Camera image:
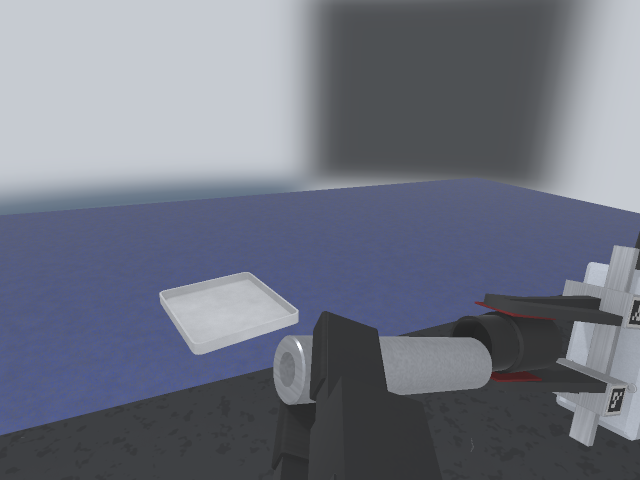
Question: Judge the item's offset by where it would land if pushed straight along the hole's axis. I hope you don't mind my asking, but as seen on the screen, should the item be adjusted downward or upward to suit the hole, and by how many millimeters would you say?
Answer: Upward, 7 mm
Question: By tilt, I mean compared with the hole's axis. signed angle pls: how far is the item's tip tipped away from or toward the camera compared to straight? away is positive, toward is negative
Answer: +4°
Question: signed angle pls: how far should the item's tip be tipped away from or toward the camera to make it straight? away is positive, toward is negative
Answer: -4°
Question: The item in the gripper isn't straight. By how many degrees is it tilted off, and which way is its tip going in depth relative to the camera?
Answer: 4°, tip away from the camera
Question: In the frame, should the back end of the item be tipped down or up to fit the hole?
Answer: down
